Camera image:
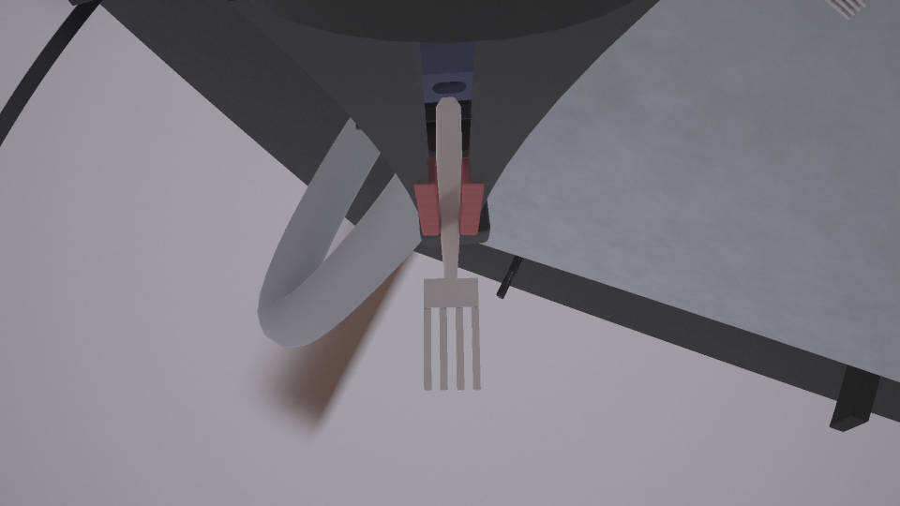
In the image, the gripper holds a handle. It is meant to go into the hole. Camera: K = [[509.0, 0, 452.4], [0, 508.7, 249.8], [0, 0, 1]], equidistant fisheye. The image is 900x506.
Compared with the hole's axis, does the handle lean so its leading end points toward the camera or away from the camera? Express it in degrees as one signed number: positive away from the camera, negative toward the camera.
+1
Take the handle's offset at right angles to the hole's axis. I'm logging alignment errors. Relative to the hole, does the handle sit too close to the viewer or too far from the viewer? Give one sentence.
It sits too close to the viewer.
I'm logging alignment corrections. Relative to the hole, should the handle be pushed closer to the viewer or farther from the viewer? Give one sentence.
It should be pushed farther from the viewer.
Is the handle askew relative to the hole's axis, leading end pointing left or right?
Right
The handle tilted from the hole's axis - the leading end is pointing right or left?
Right
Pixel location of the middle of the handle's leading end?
(448, 98)
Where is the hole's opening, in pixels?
(449, 87)
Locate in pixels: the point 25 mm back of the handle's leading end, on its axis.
(449, 154)
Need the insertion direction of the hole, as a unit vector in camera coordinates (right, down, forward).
[-0.07, -0.96, 0.28]
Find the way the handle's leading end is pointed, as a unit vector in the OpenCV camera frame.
[-0.01, -0.96, 0.29]
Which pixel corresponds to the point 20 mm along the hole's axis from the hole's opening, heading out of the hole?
(452, 128)
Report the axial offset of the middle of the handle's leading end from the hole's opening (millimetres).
10.3
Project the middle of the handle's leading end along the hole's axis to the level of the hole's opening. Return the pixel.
(446, 78)
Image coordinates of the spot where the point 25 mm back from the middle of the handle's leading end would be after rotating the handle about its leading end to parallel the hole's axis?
(452, 154)
